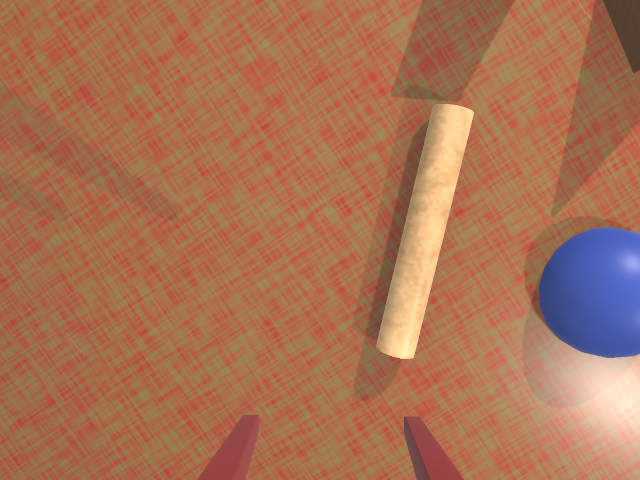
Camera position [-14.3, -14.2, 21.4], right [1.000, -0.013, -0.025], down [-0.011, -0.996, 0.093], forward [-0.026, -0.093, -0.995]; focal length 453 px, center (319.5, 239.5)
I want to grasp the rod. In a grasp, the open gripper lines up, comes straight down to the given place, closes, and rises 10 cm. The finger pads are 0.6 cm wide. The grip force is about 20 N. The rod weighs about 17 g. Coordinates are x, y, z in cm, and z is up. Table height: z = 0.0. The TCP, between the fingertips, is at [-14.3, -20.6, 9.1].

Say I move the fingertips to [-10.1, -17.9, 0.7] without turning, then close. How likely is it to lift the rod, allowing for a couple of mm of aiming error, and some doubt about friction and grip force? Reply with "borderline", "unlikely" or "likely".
likely

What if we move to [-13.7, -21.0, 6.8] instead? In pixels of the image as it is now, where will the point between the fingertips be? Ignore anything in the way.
[351, 401]

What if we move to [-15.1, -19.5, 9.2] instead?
[303, 388]

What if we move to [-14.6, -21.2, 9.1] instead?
[321, 446]

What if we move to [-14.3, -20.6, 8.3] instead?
[331, 409]
